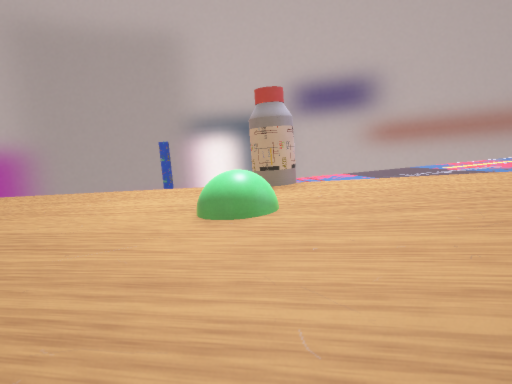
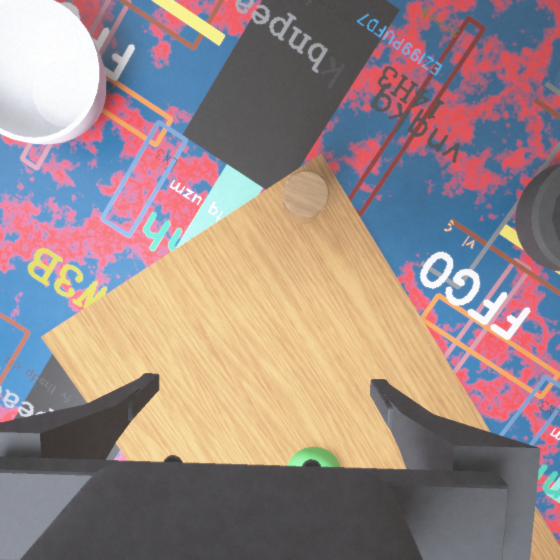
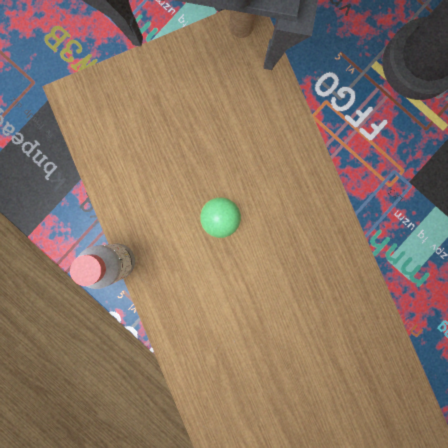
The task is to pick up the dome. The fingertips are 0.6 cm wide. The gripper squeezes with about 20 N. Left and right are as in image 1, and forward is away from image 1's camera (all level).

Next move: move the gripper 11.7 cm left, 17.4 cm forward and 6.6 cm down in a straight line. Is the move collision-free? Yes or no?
No
